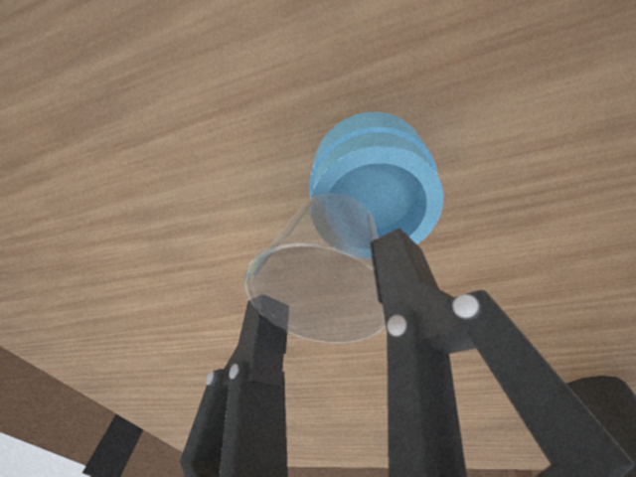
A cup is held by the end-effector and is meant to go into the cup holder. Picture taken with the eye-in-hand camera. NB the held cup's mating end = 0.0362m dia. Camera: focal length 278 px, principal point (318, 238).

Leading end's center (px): (334, 228)
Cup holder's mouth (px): (374, 210)
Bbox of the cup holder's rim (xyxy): [325, 163, 426, 249]
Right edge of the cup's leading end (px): (375, 228)
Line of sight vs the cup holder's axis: 33°
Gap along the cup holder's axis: 4.5 mm
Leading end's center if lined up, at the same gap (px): (375, 216)
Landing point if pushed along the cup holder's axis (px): (335, 222)
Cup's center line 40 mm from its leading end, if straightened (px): (331, 297)
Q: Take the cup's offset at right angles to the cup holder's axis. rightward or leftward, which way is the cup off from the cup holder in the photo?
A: leftward
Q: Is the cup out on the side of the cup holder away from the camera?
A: Yes
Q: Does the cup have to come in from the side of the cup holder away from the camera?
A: Yes
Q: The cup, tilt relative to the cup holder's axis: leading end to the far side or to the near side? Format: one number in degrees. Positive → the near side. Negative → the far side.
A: 1
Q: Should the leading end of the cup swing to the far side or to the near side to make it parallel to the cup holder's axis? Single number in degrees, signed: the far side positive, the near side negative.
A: 1
